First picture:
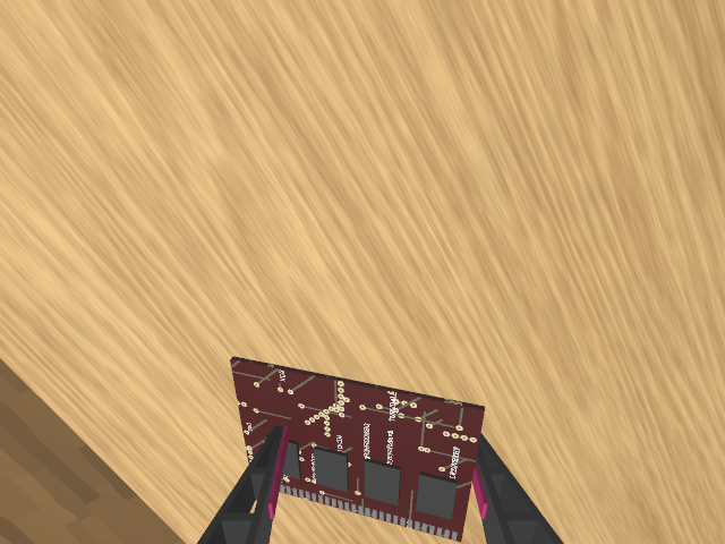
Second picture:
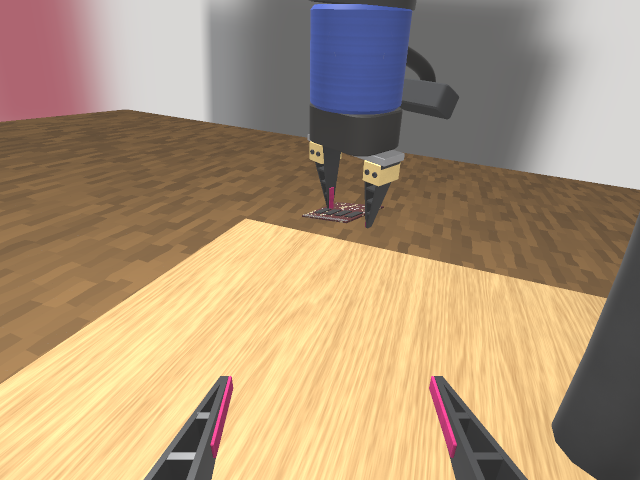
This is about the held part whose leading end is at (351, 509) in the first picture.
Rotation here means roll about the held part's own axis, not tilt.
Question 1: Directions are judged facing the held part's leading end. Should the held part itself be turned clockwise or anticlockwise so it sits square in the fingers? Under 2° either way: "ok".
clockwise

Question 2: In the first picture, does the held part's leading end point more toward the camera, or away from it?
away

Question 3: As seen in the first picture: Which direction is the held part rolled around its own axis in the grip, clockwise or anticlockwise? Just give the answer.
clockwise
